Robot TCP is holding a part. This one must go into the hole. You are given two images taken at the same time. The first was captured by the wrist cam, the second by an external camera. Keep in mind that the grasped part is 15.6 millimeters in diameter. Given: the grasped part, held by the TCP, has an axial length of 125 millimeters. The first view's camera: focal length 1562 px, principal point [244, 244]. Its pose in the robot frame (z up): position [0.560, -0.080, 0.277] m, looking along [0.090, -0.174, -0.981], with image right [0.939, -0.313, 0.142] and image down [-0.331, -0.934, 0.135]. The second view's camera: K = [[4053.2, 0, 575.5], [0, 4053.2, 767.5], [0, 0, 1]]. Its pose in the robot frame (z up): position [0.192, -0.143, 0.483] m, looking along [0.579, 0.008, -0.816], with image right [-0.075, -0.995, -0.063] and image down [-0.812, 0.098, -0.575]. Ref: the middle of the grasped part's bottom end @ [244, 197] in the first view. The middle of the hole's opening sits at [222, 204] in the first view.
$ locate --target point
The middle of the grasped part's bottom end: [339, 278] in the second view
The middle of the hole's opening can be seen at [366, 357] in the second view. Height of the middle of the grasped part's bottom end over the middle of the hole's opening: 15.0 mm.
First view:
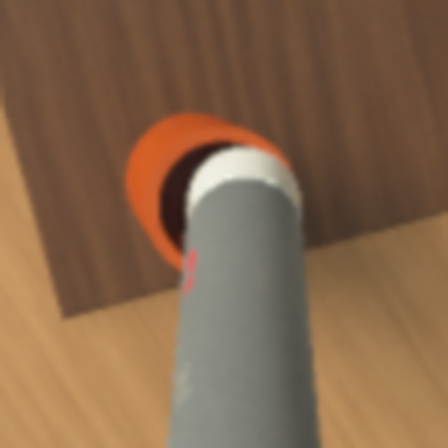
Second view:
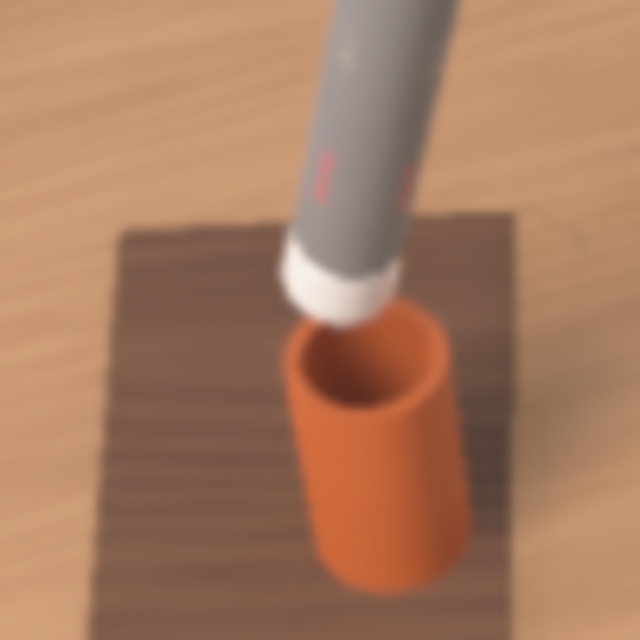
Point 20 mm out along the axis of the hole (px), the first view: [240, 220]
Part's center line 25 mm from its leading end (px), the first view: [244, 268]
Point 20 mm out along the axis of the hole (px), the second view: [351, 263]
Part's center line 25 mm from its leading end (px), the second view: [358, 184]
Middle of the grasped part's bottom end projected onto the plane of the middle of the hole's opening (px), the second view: [350, 348]
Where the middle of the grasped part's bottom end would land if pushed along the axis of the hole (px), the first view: [230, 187]
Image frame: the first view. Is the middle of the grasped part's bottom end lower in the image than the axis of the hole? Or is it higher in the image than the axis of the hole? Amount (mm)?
3 mm higher
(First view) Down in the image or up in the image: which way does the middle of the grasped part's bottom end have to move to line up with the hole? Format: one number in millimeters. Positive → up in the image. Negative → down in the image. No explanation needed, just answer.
-3
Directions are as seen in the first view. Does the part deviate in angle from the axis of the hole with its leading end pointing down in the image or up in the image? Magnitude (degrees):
15 degrees up
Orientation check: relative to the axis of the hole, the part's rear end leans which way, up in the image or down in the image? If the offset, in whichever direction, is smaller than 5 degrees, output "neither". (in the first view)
Down
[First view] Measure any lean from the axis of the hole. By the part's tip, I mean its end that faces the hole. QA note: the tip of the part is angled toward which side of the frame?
Right
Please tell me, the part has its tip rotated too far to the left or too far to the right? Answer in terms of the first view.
Too far to the right.
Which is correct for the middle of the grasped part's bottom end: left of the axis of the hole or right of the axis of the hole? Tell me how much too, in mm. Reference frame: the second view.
2 mm left
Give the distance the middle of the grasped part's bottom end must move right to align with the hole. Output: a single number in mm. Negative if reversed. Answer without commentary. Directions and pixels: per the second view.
+2
